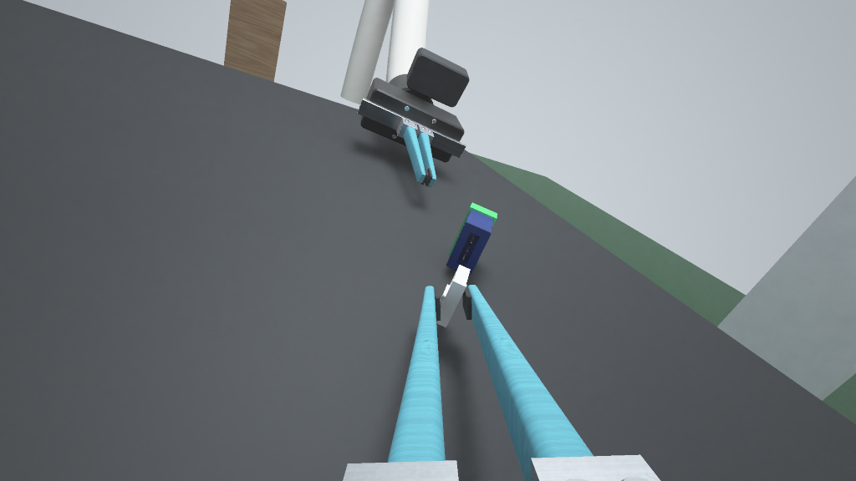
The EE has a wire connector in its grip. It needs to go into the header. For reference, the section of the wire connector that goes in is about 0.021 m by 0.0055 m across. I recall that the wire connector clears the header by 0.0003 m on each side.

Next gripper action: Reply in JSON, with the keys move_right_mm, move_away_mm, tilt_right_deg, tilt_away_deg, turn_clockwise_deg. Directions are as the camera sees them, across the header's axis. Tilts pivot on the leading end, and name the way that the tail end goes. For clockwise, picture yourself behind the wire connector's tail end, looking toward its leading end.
{"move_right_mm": 0.0, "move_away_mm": -0.1, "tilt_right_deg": 0, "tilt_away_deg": 0, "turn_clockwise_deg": 0}
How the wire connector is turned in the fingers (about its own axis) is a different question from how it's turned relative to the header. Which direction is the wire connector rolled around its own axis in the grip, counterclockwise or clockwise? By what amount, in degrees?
23° clockwise
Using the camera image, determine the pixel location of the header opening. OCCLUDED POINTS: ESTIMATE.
(467, 249)
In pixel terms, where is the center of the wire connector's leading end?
(456, 284)
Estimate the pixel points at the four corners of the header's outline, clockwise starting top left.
(470, 232), (480, 236), (465, 266), (456, 262)
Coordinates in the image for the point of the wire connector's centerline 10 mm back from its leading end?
(452, 294)
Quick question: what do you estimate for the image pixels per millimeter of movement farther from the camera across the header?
1.5
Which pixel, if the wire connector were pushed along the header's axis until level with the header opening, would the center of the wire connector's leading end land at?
(467, 250)
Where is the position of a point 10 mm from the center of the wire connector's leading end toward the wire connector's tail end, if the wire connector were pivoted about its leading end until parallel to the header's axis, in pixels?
(452, 294)
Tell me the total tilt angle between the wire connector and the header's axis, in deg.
0
